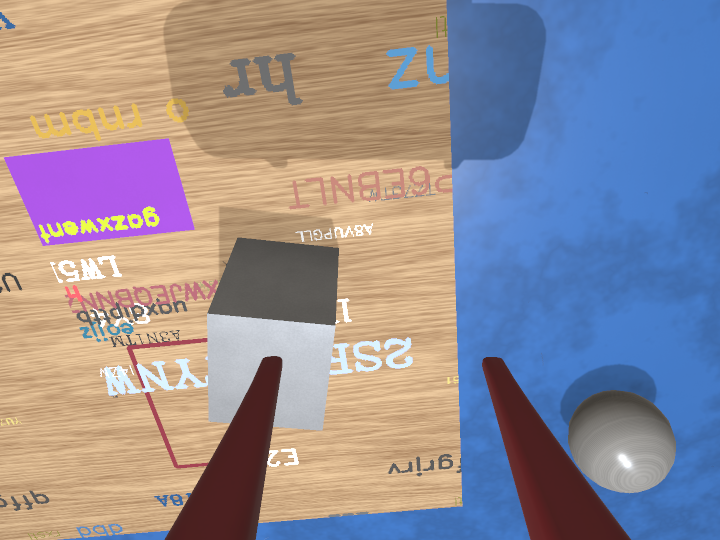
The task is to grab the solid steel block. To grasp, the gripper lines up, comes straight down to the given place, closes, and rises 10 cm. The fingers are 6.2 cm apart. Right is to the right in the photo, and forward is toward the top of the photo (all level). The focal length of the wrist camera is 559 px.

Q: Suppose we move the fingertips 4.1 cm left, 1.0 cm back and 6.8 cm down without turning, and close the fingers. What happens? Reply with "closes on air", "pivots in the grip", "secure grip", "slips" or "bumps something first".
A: slips

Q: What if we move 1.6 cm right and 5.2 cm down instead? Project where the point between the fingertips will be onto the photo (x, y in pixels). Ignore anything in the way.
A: [418, 276]

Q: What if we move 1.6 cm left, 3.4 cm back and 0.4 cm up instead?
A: [333, 450]
